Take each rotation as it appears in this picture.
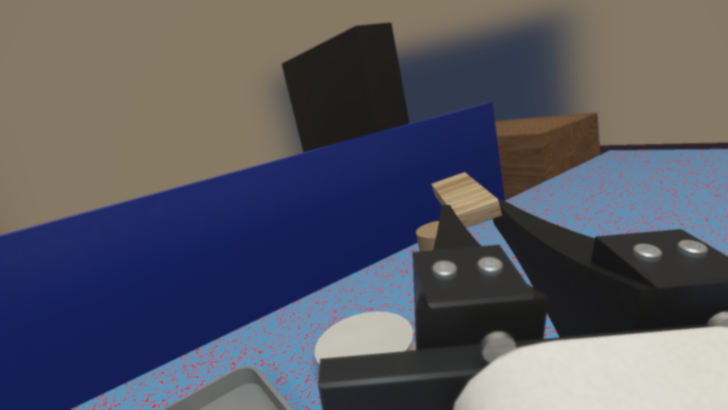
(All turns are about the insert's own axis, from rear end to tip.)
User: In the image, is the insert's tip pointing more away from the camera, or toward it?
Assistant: Away

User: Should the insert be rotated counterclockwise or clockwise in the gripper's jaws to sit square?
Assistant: Clockwise
